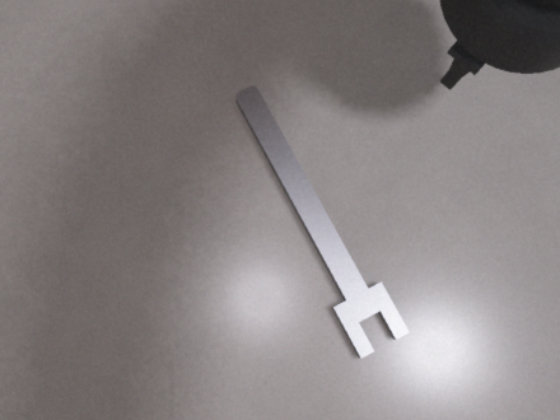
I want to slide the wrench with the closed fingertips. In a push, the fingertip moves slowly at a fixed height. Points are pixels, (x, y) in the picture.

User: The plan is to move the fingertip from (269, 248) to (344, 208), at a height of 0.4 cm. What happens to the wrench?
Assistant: It slides, and turns clockwise by about 20° (seen from above).
